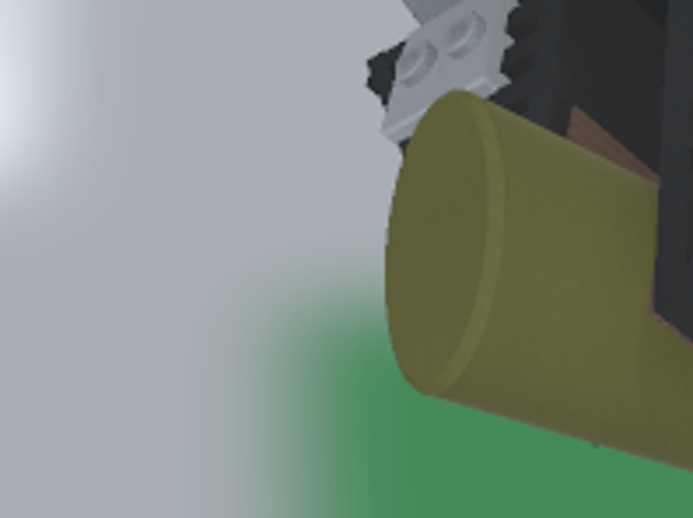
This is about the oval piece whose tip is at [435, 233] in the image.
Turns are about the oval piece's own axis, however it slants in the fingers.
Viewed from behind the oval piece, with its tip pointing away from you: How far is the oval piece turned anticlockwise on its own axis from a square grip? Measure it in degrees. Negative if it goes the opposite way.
+7
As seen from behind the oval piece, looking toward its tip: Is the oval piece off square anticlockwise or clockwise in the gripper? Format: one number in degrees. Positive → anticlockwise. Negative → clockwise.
+7
